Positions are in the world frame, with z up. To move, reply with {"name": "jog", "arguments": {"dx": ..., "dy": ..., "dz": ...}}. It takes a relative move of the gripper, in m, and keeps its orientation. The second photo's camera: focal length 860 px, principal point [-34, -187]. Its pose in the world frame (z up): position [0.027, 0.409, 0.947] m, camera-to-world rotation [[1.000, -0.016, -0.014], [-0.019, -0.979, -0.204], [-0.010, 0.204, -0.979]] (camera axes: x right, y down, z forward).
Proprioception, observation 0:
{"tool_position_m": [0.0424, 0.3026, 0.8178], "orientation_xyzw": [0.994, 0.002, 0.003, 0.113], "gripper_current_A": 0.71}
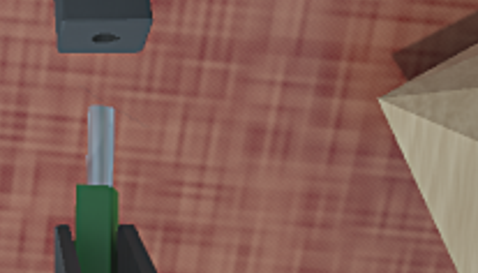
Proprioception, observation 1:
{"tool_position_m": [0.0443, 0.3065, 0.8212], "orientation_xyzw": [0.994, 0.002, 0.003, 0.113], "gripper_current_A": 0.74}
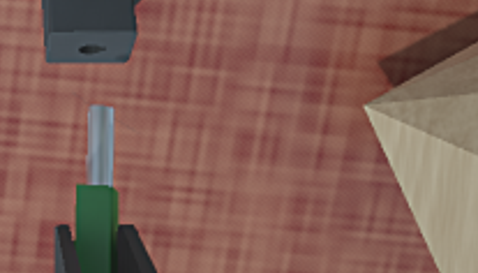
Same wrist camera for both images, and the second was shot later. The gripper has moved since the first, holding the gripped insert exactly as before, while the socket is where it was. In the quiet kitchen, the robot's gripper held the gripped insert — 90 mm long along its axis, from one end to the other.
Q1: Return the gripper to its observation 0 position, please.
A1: {"name": "jog", "arguments": {"dx": -0.0019, "dy": -0.0039, "dz": -0.0034}}
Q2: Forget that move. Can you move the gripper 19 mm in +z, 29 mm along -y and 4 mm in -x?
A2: {"name": "jog", "arguments": {"dx": -0.0040, "dy": -0.0290, "dz": 0.0190}}
